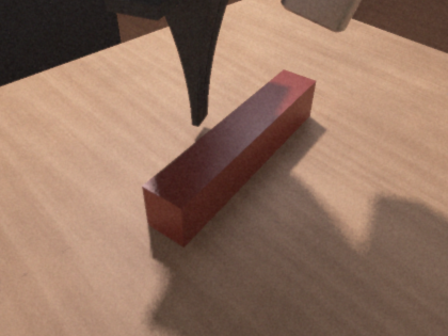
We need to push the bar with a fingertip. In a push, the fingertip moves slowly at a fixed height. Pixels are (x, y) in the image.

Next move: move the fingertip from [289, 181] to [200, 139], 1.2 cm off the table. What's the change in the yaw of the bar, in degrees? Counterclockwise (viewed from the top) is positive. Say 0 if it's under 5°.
-28
